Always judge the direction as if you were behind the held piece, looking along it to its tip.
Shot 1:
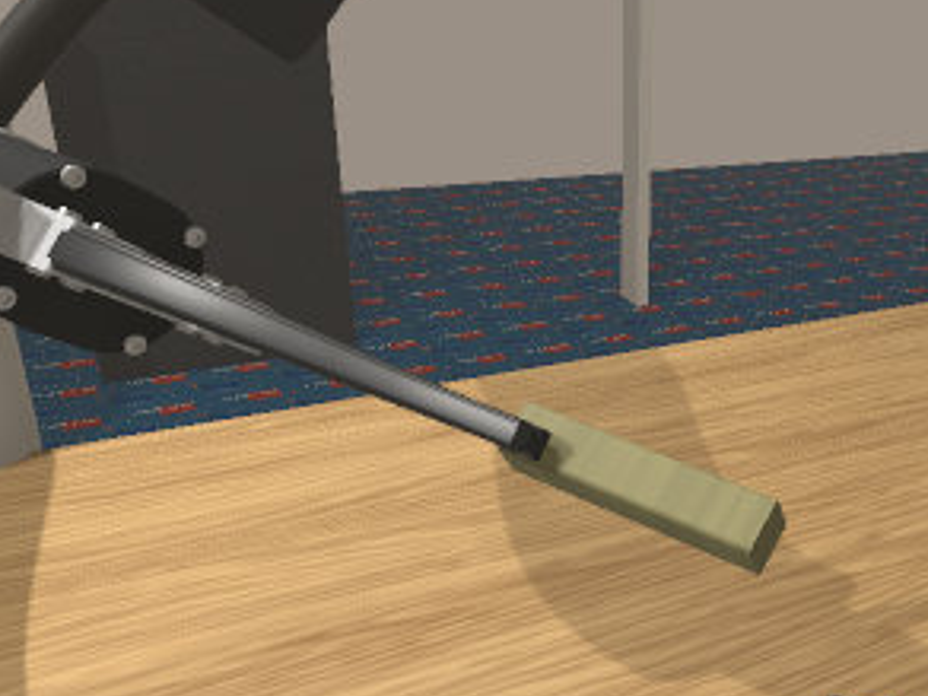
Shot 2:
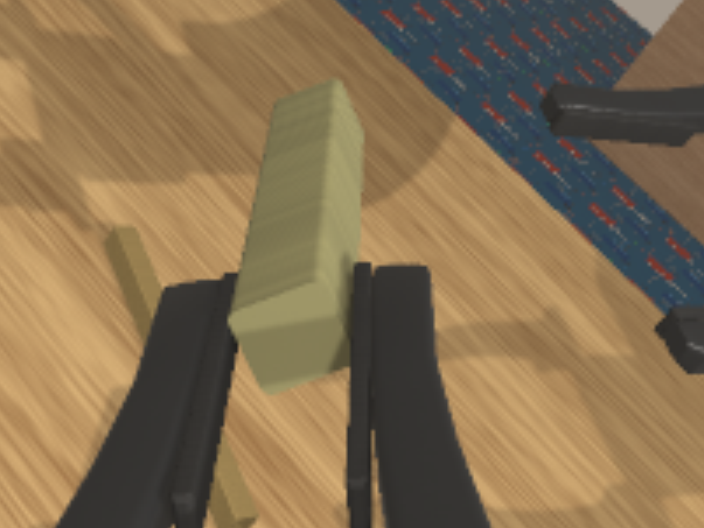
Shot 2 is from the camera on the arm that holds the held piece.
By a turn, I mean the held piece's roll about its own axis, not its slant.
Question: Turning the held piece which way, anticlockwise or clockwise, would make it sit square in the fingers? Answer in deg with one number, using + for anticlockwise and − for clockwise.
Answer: -17.8
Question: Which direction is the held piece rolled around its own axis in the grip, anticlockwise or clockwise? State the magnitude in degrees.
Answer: anticlockwise, 17.8°
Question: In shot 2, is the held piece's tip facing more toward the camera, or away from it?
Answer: away
